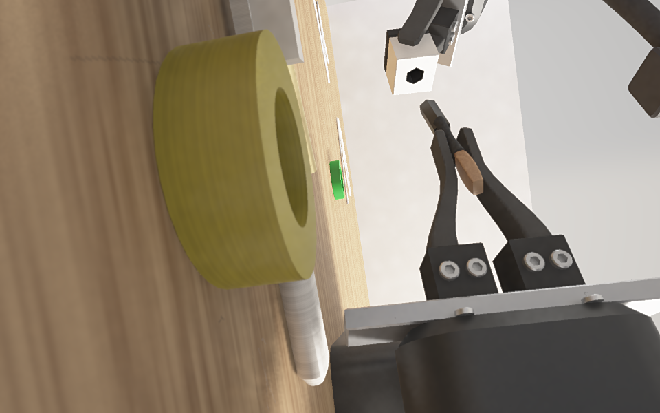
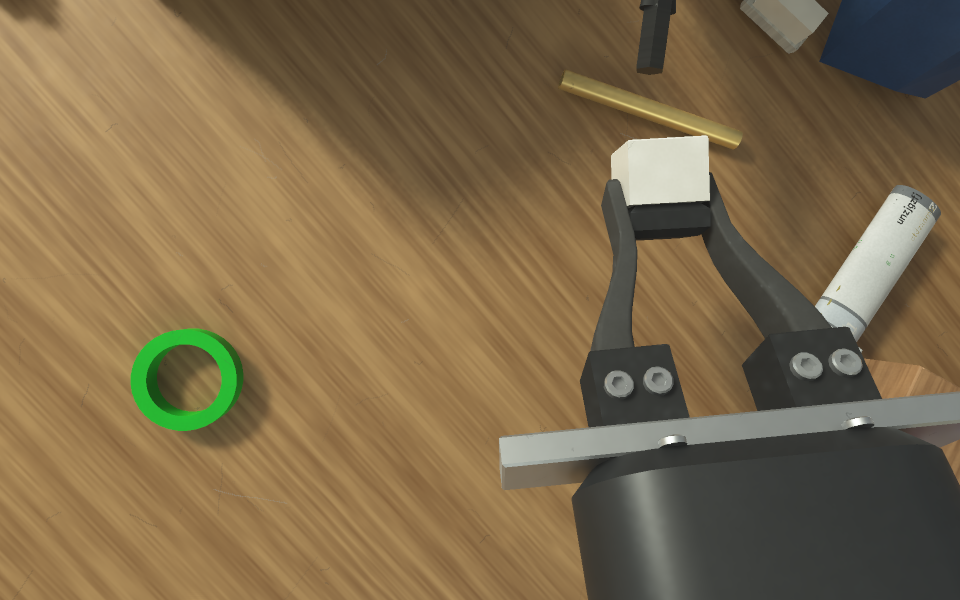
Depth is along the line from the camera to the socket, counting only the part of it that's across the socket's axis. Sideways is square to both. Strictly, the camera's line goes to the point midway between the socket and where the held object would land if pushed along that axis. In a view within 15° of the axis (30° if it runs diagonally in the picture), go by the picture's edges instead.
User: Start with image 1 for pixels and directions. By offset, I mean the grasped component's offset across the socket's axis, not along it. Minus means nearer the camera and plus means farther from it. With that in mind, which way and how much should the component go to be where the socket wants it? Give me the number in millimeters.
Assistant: -1.7 mm
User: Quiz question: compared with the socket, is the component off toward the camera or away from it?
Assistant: Away from it
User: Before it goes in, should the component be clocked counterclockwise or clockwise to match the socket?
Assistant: clockwise
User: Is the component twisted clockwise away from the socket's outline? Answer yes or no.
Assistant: No
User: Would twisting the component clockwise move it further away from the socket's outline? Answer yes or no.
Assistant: No
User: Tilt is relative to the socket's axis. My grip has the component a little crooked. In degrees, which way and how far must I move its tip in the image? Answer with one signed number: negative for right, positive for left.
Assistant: -7°
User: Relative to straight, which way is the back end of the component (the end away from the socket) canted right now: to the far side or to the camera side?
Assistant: Camera side
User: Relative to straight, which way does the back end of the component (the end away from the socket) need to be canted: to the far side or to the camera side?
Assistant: Far side
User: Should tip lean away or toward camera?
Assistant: toward
